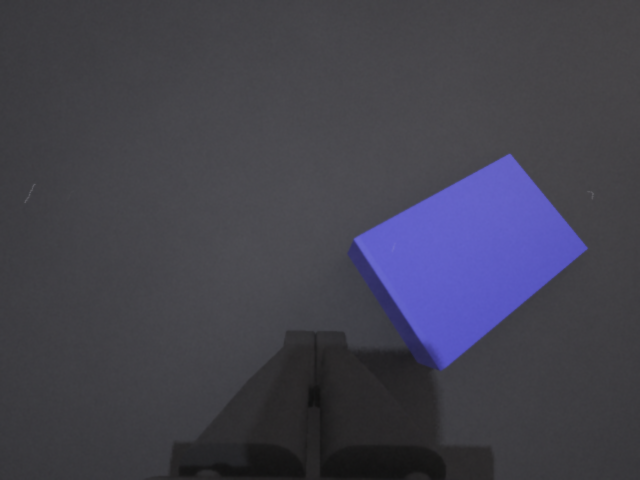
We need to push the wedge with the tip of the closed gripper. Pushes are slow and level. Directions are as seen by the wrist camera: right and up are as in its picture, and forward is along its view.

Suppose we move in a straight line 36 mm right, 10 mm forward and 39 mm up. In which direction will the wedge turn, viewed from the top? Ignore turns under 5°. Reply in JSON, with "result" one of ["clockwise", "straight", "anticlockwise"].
{"result": "clockwise"}

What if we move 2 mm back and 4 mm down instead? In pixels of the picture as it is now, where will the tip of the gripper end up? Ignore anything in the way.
(315, 354)
